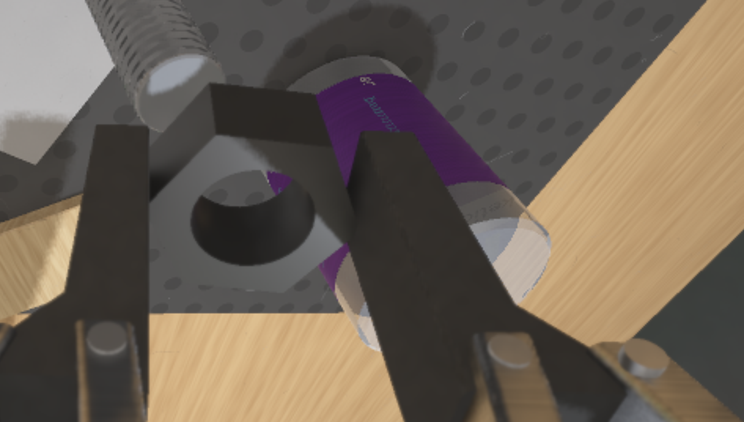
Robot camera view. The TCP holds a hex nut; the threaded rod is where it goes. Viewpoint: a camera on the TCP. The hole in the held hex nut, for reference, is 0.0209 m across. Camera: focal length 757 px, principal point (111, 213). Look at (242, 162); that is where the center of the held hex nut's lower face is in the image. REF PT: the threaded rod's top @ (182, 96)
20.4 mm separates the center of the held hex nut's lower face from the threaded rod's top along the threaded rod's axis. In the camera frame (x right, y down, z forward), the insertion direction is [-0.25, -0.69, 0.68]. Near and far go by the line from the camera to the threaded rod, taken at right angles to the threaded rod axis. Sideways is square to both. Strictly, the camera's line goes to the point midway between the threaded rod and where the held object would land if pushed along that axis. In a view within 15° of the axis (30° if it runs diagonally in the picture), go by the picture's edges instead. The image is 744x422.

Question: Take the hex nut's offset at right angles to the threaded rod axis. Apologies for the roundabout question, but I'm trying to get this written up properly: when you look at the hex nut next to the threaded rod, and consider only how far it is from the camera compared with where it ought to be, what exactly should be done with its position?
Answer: Move it closer to the camera
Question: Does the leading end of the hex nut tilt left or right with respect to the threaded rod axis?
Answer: Right
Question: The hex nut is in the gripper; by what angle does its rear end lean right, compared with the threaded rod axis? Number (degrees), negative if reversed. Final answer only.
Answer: -11.6
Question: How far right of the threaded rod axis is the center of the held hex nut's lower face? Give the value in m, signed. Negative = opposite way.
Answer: 0.004
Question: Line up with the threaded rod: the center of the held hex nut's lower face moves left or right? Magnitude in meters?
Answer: Left, 0.004 m
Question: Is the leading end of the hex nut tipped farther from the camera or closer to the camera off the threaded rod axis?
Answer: Farther
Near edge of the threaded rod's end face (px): (164, 65)
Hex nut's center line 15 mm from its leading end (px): (251, 213)
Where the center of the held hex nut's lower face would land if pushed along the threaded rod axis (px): (205, 98)
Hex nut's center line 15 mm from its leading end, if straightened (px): (274, 218)
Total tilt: 17.6°
